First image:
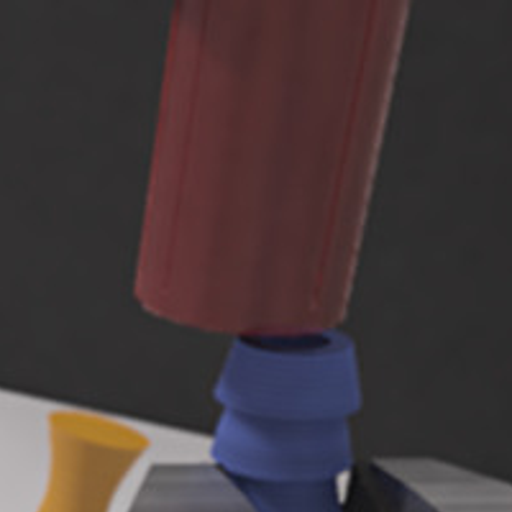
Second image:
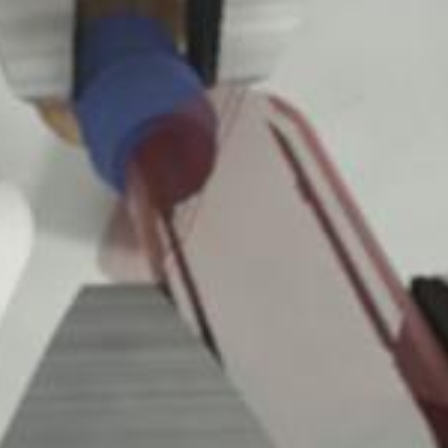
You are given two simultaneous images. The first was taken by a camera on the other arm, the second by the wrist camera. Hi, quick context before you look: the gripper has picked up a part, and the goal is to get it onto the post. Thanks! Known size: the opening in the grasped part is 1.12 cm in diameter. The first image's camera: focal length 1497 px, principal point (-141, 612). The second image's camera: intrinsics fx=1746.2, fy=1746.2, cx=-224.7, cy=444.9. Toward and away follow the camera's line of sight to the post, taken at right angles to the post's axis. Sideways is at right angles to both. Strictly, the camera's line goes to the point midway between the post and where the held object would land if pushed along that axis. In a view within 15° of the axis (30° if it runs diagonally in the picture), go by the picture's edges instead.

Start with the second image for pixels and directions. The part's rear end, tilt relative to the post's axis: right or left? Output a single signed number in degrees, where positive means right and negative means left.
-2
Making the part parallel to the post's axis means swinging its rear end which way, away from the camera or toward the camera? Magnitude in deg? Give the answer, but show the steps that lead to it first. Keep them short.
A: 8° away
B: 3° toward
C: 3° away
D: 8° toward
If it were straight, the part would be seen about 29° from end-on
It's seen about 26° from end-on
Its rear end leans 29 - 26 = 3° toward the camera, so its leading end points away from the camera
So: C
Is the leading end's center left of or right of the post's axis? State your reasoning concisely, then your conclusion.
Leading end at (224, 178), post at (164, 161)
Gap along the axis ≈ 2.4 mm
Pushed straight on, it lands at (217, 165)
Its miss has a component of 46.1 px right
Scale that way ≈ 13.03 px/mm
Offset = 46.1 / 13.03 = 3.5 mm
So: right
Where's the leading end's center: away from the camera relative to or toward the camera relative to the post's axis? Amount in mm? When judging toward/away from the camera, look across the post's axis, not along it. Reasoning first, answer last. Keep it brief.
The second image: leading end at (224, 178), post at (164, 161)
The first image: leading end at (237, 305), post at (294, 339)
Let g be the gap along the axis, d the offset away from the second image's camera, and s the offset to the right in the second image
s ≈ 3.5 mm
In the second image it looks 3.3 mm out along the axis: 0.47 g + 0.88 d - 0.02 s = 3.3
In the first image it looks 2.2 mm out along the axis: 0.96 g + 0.2 d - 0.18 s = 2.2
Solving: g = 2.4 mm, d = 2.5 mm
So: away, 2.5 mm
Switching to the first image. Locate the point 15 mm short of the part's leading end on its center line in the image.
(273, 96)
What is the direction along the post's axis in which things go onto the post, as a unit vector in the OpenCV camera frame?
[0.01, 0.90, 0.44]
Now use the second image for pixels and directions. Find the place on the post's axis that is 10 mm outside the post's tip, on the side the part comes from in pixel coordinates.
(190, 218)
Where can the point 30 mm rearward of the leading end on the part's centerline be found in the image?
(305, 366)
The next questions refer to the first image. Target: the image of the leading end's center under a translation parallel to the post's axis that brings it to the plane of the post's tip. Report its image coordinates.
(234, 337)
